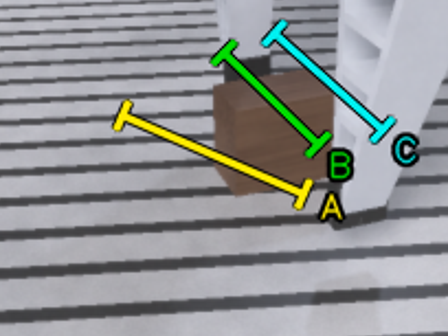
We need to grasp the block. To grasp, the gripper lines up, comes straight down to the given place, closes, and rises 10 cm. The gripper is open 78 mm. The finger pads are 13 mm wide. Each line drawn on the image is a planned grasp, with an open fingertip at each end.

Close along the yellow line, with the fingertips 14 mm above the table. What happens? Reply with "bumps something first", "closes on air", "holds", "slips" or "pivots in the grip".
slips
